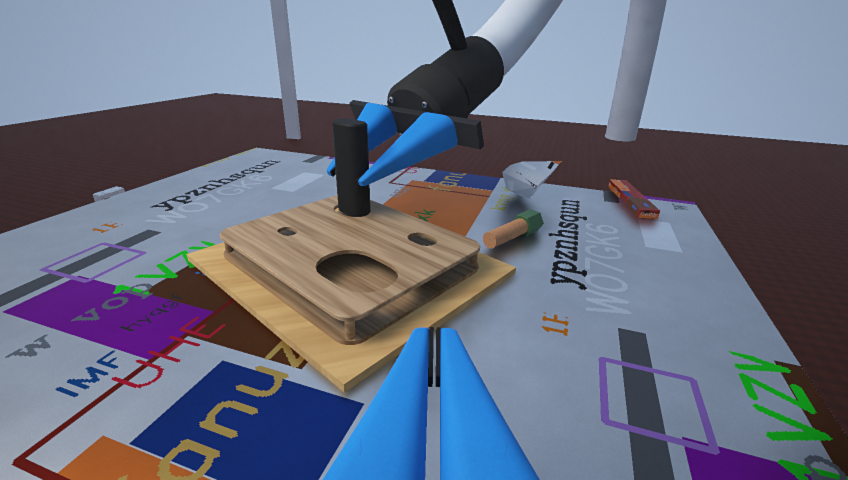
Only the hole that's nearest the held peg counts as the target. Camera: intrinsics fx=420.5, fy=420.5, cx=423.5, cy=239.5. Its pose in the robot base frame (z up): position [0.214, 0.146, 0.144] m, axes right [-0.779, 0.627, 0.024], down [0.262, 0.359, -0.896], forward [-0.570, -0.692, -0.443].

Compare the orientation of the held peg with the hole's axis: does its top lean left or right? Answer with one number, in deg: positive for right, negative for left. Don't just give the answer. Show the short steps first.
Tip at (354, 211)
50 mm back along its center line: (350, 145)
If it were straight, that would be at (350, 145)
The difference has a component of 0.1 px left
At about 1.45 px/mm, that's 0.1 / 1.45 = 0.1 mm
Its top leans asin(0.1 / 50) = 0° that way
Answer: 0
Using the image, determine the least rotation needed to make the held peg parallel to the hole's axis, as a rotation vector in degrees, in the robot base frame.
[0, 0, 0]
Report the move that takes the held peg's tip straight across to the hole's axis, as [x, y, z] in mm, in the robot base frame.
[-1.1, -4.9, 0.0]
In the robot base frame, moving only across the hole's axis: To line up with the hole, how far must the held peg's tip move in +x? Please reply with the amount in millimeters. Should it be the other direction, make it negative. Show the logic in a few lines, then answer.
Move right ≈ -1.5 mm, along [-0.87, 0.49, 0.00]
Move away from the camera ≈ 4.8 mm, along [-0.49, -0.87, 0.00]
x: -1.5 × -0.87 + 4.8 × -0.49 = -1.0 mm
Answer: -1.0
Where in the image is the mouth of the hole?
(352, 209)
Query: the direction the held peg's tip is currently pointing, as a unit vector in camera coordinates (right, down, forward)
[-0.02, 0.90, 0.44]
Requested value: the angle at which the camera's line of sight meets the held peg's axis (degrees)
68 degrees
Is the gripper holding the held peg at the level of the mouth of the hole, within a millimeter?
Yes
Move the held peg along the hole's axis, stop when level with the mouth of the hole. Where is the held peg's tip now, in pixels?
(354, 211)
